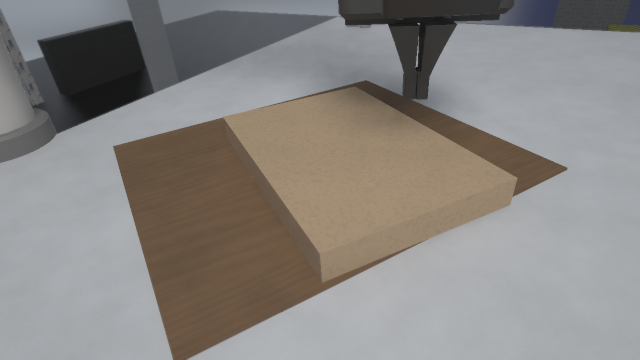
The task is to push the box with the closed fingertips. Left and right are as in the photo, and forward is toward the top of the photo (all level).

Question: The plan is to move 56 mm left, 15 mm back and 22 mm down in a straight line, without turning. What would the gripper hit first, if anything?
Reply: The box
